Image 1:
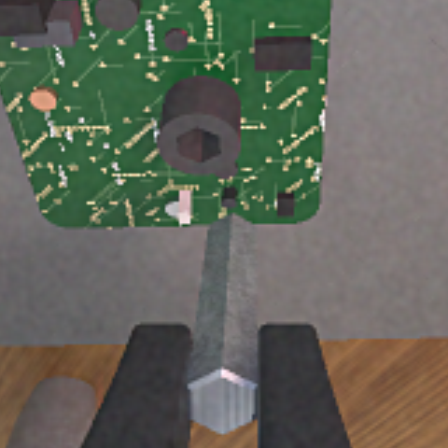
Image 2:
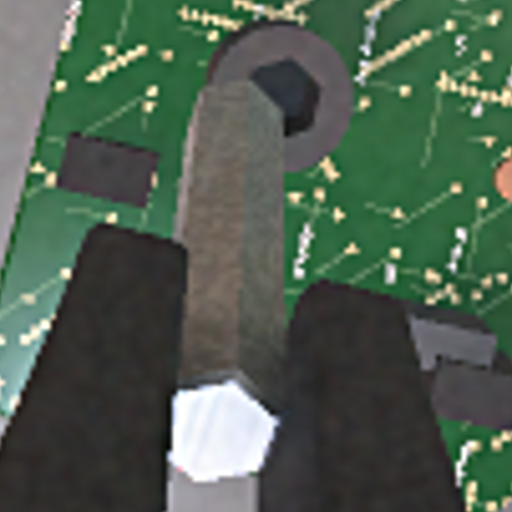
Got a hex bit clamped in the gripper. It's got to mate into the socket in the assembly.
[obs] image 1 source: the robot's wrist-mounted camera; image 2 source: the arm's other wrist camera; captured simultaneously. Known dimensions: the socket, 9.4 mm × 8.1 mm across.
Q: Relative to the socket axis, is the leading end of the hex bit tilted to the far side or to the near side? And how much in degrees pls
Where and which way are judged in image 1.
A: 22° to the far side
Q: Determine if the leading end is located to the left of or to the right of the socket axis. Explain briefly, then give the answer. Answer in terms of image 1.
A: Leading end at [232, 235], socket at [198, 145]
Gap along the axis ≈ 21.8 mm
Pushed straight in, it lands at [234, 144]
Its miss has a component of 35.4 px right
Scale that way ≈ 5.24 px/mm
Offset = 35.4 / 5.24 = 6.8 mm
So: Right
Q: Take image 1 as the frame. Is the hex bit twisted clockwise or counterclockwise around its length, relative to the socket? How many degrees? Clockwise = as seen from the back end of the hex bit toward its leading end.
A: 2° clockwise
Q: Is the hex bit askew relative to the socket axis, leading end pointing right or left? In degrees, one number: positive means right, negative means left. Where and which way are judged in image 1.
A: 2
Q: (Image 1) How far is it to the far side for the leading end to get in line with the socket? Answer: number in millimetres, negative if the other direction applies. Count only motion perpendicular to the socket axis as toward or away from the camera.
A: 0.8
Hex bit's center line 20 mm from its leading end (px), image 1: [227, 310]
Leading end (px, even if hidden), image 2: [235, 117]
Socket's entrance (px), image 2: [281, 99]
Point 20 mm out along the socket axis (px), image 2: [304, 130]
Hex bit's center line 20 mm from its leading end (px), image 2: [226, 256]
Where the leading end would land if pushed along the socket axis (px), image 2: [221, 85]
